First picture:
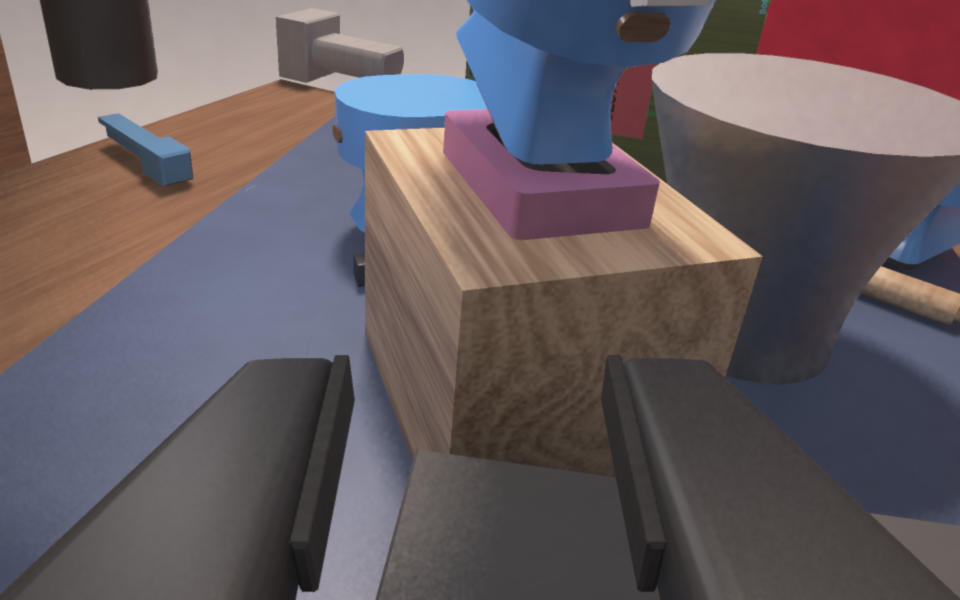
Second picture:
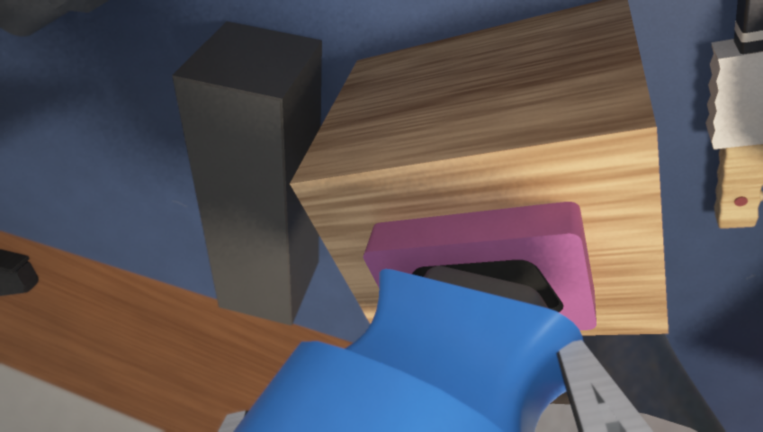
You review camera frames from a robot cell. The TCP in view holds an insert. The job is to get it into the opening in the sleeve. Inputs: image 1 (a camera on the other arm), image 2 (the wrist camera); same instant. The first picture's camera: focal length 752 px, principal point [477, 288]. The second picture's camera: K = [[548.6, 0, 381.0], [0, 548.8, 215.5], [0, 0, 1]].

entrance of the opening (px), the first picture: [544, 144]
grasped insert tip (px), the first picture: [523, 113]
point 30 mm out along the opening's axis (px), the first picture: [562, 2]
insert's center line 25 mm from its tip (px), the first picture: [554, 11]
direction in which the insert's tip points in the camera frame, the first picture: [-0.20, 0.62, 0.76]
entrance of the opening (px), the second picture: [478, 291]
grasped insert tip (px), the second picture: [489, 298]
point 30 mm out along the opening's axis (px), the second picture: [463, 407]
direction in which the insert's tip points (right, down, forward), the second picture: [0.53, -0.68, 0.51]
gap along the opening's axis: 5.9 mm
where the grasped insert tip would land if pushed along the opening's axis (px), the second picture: [491, 278]
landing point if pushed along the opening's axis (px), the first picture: [520, 138]
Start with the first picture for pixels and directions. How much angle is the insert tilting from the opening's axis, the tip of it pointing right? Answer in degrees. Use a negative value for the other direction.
-9
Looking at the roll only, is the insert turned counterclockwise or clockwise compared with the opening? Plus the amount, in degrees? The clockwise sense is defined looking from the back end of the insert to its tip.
0 degrees
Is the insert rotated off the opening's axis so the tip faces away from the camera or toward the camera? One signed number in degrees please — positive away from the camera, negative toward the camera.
18
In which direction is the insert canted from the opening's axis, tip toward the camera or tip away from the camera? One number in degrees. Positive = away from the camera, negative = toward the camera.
18
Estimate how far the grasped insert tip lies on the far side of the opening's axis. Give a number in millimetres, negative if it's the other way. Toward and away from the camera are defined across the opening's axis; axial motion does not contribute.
1.8
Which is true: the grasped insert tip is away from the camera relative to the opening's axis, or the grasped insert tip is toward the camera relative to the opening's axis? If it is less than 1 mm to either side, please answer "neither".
away
